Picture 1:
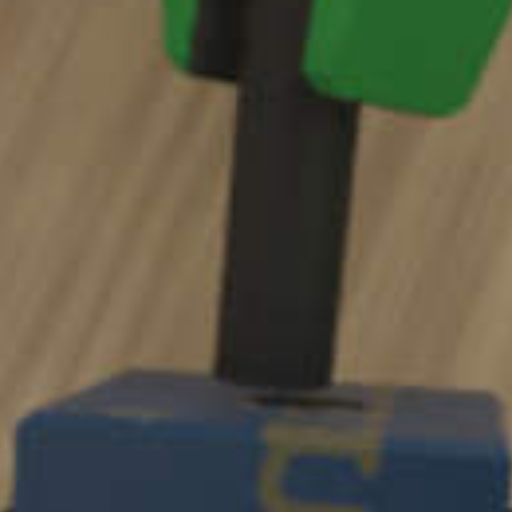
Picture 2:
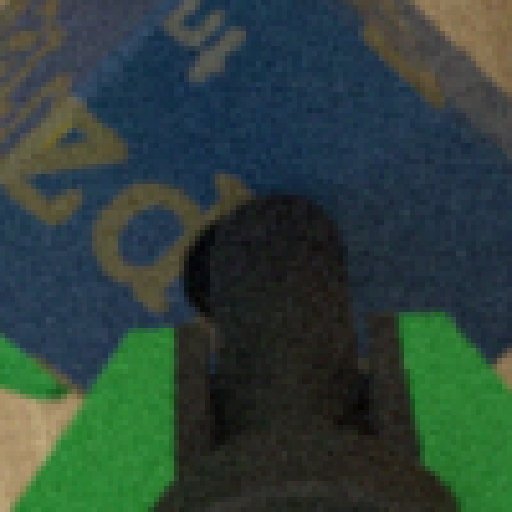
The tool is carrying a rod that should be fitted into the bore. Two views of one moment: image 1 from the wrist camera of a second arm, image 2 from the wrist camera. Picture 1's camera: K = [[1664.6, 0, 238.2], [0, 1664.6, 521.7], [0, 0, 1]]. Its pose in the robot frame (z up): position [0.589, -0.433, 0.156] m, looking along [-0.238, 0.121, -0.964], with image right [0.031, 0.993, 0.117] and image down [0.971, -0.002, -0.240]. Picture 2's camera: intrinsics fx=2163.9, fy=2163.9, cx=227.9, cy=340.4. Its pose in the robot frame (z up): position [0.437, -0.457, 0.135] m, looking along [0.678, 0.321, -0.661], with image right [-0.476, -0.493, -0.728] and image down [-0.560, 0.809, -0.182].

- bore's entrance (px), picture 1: [306, 402]
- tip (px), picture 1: [272, 378]
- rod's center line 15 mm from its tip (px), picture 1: [290, 191]
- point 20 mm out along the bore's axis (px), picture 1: [321, 149]
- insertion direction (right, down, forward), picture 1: [-0.05, 0.98, 0.18]
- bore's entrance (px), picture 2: [248, 271]
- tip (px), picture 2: [277, 254]
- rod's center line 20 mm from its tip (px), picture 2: [288, 379]
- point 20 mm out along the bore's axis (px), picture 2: [286, 403]
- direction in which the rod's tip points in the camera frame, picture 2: [-0.01, -0.44, 0.90]
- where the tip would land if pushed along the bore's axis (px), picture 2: [274, 244]
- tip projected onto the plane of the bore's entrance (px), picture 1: [271, 400]
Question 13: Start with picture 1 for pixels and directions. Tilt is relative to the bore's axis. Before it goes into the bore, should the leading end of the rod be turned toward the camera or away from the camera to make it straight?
toward
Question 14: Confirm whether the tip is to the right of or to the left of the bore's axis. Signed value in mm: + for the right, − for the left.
-2.9
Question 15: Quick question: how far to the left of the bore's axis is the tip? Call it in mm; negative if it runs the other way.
2.9
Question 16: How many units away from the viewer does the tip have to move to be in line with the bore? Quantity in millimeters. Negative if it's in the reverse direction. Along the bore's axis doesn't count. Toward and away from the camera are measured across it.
-0.1
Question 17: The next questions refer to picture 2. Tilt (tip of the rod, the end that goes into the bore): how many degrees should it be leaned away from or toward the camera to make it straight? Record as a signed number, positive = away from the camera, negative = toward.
-3°
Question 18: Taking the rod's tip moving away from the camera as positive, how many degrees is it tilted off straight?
3°
